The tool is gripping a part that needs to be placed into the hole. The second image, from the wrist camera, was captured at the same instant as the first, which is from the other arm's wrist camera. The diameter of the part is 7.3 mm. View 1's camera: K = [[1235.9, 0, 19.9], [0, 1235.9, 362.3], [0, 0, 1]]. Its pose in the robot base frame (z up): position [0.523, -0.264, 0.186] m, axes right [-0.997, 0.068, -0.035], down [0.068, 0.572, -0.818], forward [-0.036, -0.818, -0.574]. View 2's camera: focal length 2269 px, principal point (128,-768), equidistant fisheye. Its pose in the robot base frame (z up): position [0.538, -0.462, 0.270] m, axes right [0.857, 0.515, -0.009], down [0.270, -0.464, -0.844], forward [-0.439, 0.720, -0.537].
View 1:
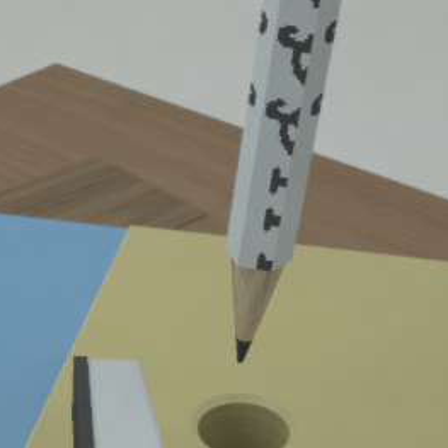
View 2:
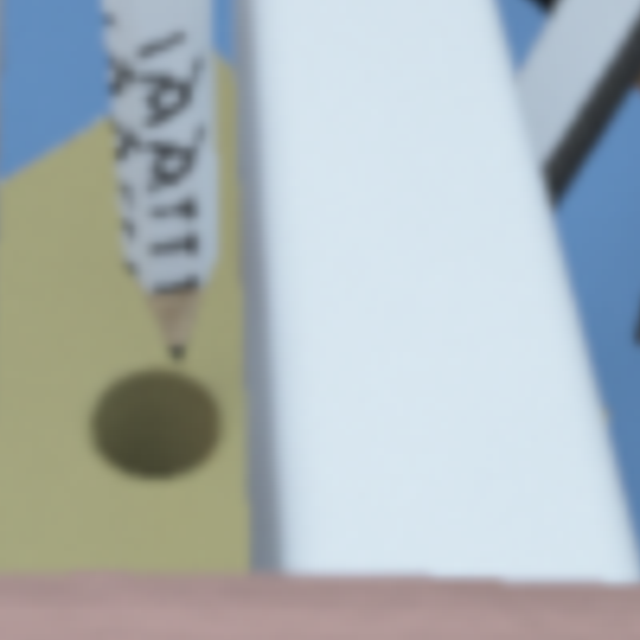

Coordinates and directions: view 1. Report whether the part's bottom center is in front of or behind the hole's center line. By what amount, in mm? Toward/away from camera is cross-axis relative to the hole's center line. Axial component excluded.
In front, 1.4 mm
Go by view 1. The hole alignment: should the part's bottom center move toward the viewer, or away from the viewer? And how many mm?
Away, 1.4 mm
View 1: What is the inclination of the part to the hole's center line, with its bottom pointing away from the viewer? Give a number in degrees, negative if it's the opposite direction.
1
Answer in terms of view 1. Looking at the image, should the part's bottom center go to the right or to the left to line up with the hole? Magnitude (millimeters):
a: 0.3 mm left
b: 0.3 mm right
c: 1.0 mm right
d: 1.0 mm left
c
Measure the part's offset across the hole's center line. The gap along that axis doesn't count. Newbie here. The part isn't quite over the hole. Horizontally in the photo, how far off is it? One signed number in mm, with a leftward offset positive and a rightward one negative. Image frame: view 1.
+1.0 mm
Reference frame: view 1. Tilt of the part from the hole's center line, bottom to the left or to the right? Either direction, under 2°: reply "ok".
Left
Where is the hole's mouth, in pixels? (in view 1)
(243,424)
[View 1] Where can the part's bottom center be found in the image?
(240,361)
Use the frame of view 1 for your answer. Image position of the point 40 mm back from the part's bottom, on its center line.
(296,32)
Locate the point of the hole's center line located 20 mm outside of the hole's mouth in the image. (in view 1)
(255,285)
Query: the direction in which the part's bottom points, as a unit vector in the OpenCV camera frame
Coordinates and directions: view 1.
[-0.03, 0.80, 0.60]
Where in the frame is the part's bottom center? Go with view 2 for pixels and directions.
(178,359)
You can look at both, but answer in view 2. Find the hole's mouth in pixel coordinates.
(156,418)
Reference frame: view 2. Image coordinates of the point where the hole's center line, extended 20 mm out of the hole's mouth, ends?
(156,304)
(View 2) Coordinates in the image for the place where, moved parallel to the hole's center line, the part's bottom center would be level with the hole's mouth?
(177,416)
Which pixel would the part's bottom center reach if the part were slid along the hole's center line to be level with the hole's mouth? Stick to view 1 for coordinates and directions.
(234,430)
